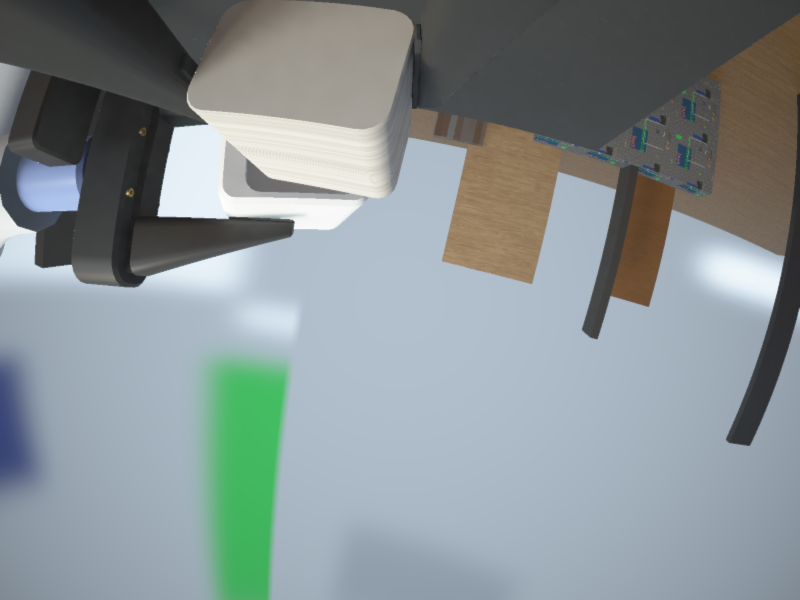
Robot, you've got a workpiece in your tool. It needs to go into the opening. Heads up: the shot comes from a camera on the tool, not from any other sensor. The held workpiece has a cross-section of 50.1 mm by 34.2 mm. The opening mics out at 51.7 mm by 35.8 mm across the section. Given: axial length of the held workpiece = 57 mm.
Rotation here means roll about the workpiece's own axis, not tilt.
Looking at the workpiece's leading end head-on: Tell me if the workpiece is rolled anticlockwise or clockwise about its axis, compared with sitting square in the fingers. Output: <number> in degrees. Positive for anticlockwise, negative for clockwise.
14
